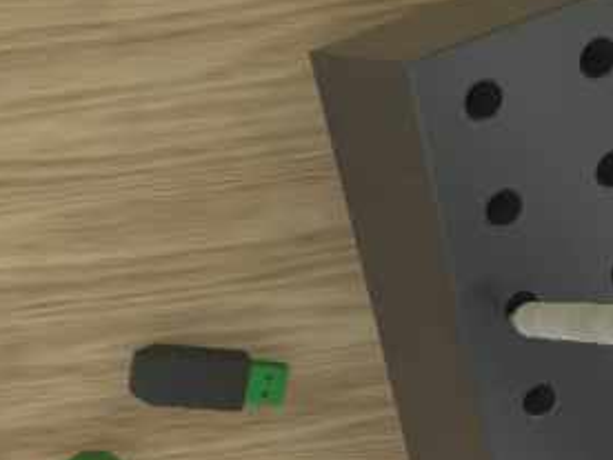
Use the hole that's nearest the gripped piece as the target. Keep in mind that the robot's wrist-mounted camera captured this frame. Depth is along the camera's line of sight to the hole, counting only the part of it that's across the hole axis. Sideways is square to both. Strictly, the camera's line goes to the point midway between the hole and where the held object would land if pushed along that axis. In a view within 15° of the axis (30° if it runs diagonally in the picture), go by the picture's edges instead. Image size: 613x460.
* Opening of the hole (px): [523, 308]
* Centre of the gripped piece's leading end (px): [508, 318]
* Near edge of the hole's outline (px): [510, 301]
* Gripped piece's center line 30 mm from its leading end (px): [588, 322]
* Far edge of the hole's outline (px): [537, 316]
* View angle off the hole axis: 35 degrees
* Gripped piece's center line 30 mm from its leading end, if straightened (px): [593, 367]
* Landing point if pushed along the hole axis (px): [506, 316]
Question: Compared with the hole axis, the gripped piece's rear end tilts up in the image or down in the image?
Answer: Up
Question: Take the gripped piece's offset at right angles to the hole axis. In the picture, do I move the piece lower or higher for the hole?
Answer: Move it higher in the picture.
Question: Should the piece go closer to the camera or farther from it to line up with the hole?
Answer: Farther
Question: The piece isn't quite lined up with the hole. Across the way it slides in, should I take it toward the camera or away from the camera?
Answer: away
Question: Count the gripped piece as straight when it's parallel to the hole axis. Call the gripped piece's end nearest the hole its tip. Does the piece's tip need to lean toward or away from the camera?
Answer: It needs to lean toward the camera.
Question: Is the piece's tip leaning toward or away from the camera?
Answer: It's leaning away from the camera.
